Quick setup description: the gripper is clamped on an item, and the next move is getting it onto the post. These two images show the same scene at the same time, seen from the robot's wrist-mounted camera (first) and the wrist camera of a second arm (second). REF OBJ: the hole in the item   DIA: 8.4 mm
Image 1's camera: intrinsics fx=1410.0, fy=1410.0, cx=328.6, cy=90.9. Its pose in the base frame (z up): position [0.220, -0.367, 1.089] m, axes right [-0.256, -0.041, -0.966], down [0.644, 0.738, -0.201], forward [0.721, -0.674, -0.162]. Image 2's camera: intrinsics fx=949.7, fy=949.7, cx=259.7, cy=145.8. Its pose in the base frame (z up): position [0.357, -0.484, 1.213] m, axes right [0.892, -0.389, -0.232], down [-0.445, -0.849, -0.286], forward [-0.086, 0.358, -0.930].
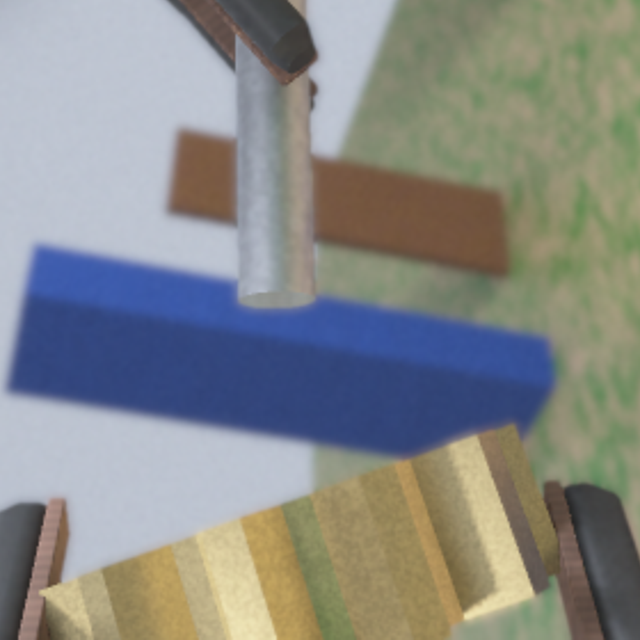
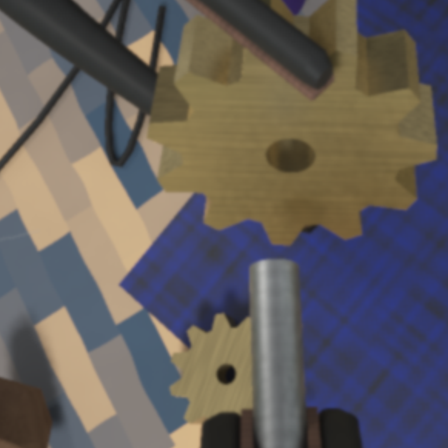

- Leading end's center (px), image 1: [281, 505]
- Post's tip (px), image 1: [277, 300]
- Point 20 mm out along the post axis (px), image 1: [281, 506]
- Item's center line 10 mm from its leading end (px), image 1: [313, 608]
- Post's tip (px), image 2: [274, 267]
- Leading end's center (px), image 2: [290, 156]
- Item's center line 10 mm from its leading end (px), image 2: [292, 114]
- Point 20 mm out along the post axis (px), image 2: [270, 155]
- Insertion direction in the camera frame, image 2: [0.03, 0.89, -0.45]
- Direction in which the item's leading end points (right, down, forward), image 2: [-0.05, 0.72, -0.69]
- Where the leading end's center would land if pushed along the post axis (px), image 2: [295, 266]
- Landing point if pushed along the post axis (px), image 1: [277, 307]
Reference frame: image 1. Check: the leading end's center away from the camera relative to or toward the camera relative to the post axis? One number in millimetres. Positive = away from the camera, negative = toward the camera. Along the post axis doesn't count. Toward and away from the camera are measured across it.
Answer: 3.4
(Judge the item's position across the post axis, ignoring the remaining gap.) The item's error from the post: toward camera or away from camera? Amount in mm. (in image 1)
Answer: Away from camera, 3.4 mm.
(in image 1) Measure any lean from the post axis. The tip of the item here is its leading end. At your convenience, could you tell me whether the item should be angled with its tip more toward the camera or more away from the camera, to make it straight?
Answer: Away
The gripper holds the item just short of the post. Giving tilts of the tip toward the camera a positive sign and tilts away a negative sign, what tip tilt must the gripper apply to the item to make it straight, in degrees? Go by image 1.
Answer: -4°
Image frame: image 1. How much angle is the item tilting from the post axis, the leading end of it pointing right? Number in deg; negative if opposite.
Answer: -17
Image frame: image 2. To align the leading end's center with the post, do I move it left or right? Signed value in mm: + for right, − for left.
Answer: -3.4
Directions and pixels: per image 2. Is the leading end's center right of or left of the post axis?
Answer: Right
